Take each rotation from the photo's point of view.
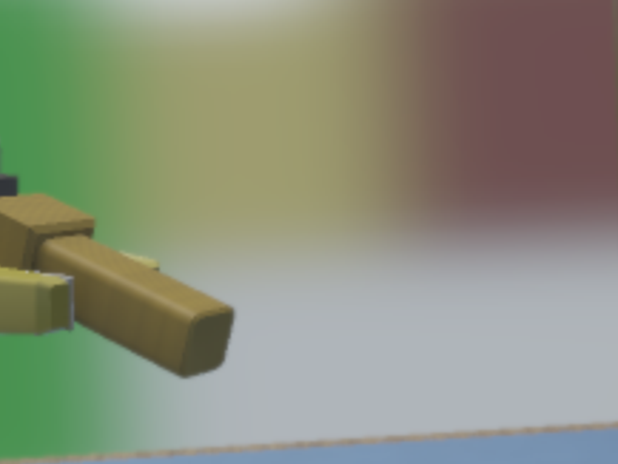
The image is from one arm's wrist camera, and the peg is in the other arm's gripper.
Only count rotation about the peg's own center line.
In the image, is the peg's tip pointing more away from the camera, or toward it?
toward
